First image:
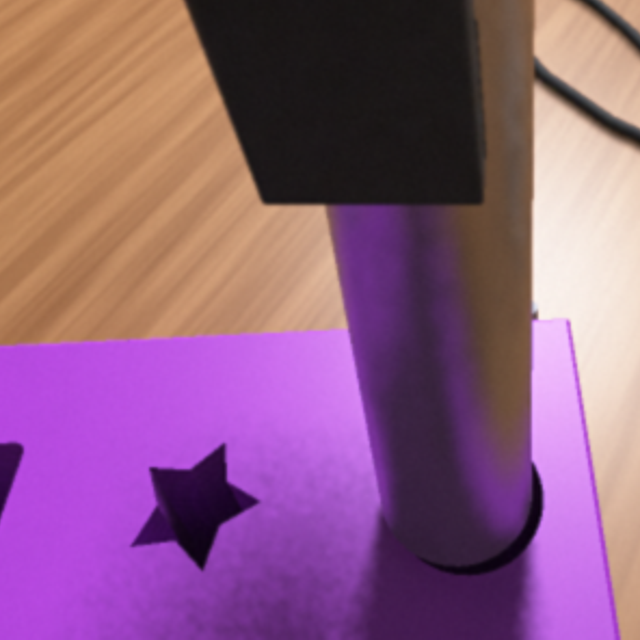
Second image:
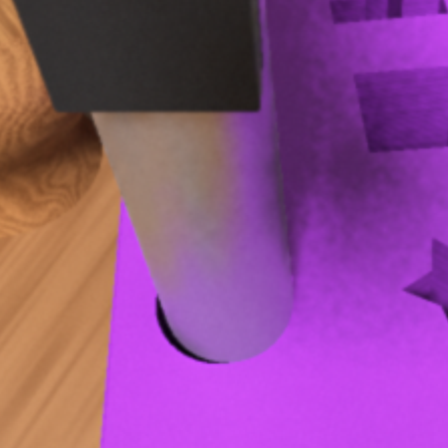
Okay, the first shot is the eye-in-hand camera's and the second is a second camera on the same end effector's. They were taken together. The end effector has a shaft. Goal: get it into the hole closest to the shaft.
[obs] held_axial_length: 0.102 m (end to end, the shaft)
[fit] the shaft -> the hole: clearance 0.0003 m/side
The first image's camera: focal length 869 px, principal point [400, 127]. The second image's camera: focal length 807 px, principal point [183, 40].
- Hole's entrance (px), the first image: [466, 494]
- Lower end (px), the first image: [455, 490]
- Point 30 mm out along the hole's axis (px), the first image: [454, 384]
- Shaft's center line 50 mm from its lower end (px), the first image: [433, 248]
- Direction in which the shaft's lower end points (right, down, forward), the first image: [0.09, 0.79, 0.60]
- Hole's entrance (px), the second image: [220, 300]
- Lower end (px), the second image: [228, 297]
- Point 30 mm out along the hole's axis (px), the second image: [199, 193]
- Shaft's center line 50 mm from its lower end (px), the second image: [188, 120]
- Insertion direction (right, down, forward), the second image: [0.13, 0.74, 0.66]
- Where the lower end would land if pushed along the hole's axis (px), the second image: [229, 301]
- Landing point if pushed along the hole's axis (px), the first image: [455, 493]
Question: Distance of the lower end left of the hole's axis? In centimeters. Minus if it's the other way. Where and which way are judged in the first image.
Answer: 0.15
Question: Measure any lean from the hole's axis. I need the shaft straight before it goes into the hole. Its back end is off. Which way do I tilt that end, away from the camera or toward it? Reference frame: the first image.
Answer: Toward the camera.
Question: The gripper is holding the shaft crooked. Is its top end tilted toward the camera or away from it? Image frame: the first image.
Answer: away
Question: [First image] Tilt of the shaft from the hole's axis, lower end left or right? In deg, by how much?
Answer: Left, 1 deg
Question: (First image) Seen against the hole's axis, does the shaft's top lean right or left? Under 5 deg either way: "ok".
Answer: ok
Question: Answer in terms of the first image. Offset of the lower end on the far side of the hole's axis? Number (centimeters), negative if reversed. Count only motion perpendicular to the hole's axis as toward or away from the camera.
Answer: 0.03
